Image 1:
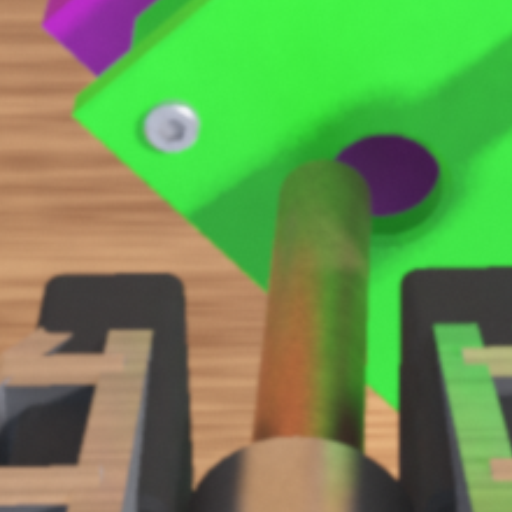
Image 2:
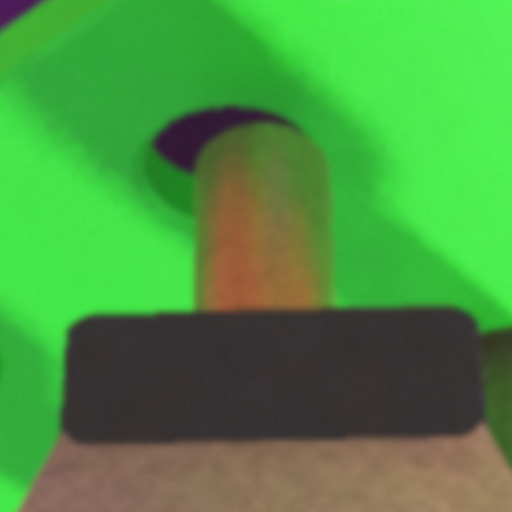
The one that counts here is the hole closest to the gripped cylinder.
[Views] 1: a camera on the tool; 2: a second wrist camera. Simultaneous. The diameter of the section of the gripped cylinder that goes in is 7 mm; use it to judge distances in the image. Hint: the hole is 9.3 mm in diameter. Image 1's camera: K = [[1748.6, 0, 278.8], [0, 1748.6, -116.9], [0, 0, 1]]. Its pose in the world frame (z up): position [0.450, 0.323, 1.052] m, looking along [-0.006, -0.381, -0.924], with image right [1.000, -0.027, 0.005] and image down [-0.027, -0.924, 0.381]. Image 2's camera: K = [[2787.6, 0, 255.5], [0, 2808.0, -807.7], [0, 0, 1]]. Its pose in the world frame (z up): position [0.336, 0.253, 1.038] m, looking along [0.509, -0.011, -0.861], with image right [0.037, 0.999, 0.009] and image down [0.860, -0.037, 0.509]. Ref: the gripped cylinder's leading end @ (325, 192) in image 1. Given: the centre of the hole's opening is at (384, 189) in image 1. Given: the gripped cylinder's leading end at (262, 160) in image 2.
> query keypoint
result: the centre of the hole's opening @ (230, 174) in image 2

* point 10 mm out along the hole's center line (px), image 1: (393, 264)
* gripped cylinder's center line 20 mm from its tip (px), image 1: (313, 359)
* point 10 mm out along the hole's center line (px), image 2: (230, 335)
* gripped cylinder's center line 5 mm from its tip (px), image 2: (263, 236)
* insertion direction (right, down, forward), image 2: [-0.01, -0.51, 0.86]
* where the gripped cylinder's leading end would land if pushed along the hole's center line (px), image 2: (262, 112)
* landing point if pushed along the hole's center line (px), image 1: (324, 170)
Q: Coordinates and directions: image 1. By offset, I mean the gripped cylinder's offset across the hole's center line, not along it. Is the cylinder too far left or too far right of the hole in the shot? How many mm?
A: Left, 5 mm
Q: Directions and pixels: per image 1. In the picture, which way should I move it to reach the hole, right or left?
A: right
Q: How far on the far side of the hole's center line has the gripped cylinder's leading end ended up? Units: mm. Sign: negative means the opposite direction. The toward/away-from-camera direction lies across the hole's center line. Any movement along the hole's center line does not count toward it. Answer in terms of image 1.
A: -2
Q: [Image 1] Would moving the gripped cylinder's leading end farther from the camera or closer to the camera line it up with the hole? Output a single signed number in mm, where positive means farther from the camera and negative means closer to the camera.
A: 2
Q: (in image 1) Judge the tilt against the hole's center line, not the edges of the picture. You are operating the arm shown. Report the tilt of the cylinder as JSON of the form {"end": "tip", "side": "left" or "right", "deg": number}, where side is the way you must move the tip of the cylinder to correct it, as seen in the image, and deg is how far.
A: {"end": "tip", "side": "left", "deg": 4}
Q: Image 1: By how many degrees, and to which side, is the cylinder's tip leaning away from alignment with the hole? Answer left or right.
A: 4 degrees, right
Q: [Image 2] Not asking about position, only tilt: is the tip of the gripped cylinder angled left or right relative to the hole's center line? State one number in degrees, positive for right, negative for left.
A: 0
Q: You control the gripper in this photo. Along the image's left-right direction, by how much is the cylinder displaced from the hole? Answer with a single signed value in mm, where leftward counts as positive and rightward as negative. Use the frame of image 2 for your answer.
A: -2 mm
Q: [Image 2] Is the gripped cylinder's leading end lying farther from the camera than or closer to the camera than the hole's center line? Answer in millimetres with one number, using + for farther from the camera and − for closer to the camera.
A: -5
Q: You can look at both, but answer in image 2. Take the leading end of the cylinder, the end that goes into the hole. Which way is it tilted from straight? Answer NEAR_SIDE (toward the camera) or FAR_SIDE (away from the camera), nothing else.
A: FAR_SIDE
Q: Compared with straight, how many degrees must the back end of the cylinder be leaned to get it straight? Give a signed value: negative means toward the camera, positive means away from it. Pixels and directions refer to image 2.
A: +4°
